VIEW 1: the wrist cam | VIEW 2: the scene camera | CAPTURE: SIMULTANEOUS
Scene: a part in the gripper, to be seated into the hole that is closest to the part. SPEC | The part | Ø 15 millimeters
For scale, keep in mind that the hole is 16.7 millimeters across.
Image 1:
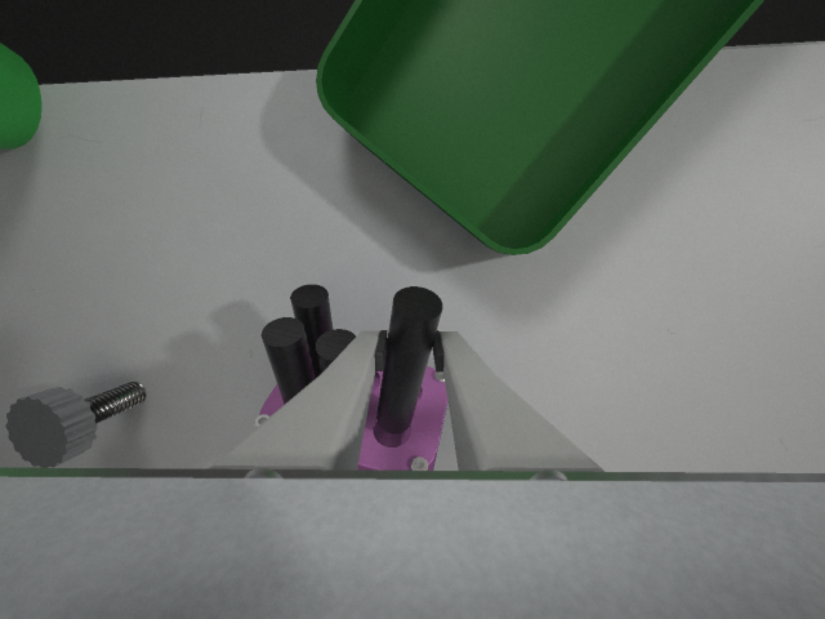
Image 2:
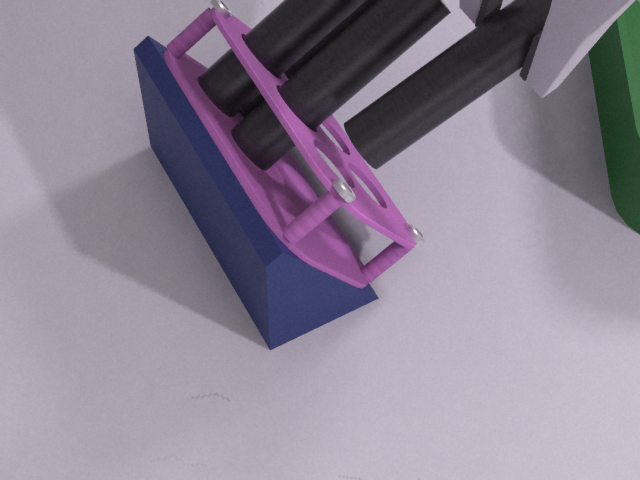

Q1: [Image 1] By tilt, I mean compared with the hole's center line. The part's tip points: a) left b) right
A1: a
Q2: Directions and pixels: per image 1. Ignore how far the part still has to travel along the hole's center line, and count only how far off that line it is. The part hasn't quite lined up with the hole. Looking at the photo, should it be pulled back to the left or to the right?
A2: It should be pulled back to the left.
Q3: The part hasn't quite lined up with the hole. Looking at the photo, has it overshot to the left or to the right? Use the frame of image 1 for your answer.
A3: It has overshot to the right.
